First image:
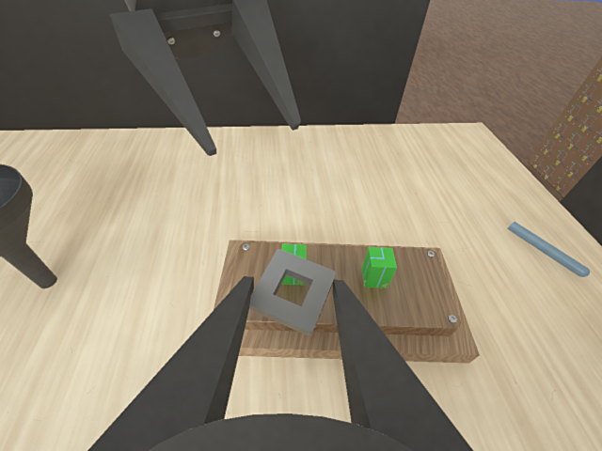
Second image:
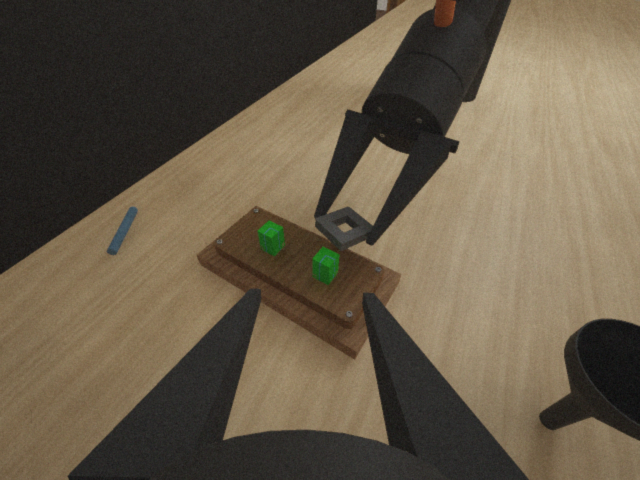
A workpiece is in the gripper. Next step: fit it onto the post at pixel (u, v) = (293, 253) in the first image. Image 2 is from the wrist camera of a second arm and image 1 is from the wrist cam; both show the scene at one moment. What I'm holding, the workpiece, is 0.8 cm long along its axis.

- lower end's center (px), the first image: (293, 293)
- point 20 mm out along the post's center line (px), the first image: (294, 232)
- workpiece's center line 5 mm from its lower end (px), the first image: (293, 289)
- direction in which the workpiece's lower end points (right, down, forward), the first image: [-0.04, 0.57, 0.82]
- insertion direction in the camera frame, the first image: [-0.04, 0.67, 0.74]
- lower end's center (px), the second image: (344, 231)
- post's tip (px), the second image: (325, 256)
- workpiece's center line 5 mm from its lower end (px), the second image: (345, 226)
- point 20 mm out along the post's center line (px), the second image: (326, 238)
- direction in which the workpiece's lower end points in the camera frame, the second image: [-0.08, 0.76, 0.65]
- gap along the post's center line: 2.9 mm
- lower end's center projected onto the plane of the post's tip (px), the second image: (344, 233)
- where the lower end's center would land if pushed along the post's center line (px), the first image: (293, 295)

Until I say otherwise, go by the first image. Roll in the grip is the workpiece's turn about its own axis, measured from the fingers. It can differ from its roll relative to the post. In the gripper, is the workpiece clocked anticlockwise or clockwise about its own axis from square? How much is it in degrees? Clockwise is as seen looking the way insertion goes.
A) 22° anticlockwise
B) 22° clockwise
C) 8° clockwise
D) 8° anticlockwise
B

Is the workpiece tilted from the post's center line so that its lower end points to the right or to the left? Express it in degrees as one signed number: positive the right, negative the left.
0

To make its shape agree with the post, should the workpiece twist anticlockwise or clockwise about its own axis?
anticlockwise

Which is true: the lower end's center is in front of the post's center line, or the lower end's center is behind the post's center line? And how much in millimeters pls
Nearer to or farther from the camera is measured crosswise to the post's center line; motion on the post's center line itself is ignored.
28.3 mm in front

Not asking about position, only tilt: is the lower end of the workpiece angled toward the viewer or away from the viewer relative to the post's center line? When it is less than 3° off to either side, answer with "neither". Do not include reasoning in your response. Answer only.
away

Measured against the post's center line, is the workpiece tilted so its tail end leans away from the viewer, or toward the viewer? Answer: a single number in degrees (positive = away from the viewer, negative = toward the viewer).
-7

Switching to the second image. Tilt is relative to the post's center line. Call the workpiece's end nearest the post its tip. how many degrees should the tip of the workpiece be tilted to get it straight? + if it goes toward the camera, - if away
-6°

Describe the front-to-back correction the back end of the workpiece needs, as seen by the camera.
Leaning toward the camera
